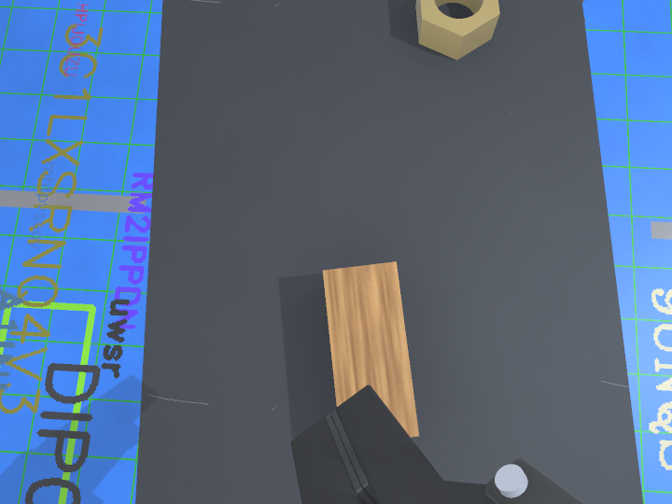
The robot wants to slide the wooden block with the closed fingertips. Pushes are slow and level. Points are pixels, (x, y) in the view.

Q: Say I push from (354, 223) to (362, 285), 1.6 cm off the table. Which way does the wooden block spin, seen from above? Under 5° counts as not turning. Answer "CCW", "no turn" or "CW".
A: no turn
